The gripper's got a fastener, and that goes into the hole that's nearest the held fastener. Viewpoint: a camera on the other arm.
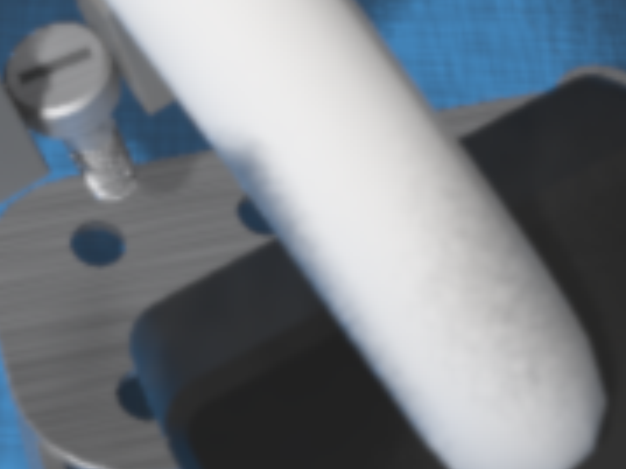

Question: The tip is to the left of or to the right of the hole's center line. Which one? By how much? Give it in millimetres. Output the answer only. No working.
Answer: 1.6 mm right
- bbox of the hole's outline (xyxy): [70, 220, 126, 266]
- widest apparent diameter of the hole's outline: 56 px
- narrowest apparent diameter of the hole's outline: 46 px
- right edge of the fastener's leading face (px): [138, 176]
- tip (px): [112, 178]
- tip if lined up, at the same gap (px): [102, 175]
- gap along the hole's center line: 17.2 mm
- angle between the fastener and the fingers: 0°
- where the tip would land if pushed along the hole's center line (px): [108, 247]
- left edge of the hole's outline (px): [70, 241]
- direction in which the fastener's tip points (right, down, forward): [0.32, 0.59, 0.74]
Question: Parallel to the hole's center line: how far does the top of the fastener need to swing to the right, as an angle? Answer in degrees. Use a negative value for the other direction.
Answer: +17
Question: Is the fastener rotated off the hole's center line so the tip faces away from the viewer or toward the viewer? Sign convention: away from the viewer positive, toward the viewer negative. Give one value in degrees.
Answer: +8
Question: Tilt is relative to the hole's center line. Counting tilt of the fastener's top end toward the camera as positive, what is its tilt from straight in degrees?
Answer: 8°
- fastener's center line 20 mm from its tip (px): [76, 107]
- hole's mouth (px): [98, 243]
